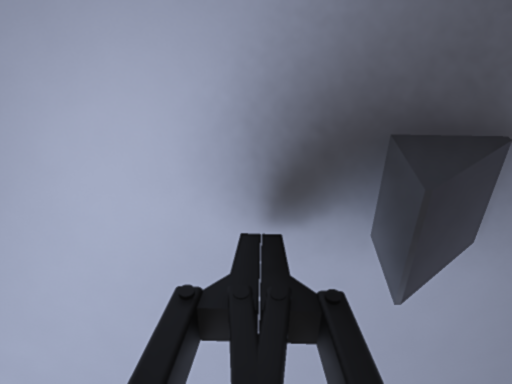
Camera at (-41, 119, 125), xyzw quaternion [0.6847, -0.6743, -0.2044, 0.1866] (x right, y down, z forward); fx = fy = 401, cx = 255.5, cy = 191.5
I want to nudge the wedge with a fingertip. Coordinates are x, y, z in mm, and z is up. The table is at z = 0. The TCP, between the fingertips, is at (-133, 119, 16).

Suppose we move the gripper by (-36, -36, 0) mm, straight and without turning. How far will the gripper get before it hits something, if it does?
All the way

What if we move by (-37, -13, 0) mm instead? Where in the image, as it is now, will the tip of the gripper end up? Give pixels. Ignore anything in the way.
(291, 321)

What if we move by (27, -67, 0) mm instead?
(476, 187)

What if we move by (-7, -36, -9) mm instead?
(355, 250)

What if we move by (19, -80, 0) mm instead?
(509, 210)
